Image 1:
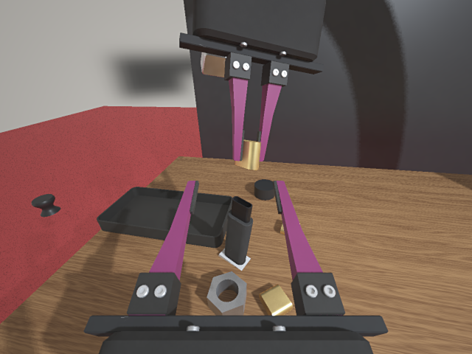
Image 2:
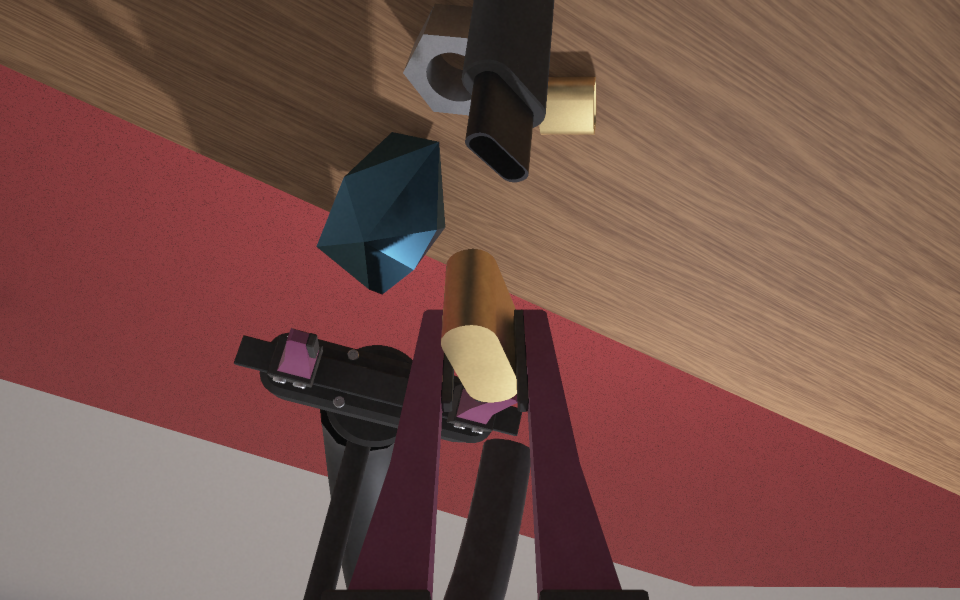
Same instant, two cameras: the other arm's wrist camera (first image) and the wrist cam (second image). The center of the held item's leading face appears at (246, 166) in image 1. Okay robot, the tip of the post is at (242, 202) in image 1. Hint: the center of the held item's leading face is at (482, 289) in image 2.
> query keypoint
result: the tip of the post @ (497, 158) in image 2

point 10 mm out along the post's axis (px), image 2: (494, 187)
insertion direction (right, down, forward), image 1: [-0.08, 0.82, 0.57]
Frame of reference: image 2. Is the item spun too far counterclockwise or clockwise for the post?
Clockwise
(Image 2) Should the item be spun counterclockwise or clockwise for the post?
Counterclockwise
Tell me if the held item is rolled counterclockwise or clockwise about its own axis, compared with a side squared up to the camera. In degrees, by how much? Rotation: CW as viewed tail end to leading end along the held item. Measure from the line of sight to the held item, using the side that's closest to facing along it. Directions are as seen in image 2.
counterclockwise, 18 degrees
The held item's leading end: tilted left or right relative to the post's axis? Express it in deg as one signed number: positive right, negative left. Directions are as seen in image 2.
-4
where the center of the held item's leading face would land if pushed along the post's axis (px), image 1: (241, 200)
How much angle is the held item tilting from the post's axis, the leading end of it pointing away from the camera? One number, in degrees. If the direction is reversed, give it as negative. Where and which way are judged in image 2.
20
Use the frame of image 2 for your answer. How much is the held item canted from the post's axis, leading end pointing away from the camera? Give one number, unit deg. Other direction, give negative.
20
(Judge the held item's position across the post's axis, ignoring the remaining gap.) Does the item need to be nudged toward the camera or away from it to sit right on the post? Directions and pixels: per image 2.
Away from it
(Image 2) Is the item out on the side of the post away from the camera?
No
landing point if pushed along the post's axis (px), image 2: (497, 153)
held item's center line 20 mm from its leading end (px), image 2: (481, 351)
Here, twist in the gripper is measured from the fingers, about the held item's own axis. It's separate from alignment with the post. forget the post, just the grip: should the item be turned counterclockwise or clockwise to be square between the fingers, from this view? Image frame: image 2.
clockwise
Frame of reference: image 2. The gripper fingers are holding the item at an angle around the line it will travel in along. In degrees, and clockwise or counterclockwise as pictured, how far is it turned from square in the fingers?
18 degrees, counterclockwise
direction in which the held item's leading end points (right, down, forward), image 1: [-0.08, 0.97, 0.24]
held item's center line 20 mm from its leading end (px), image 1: (248, 145)
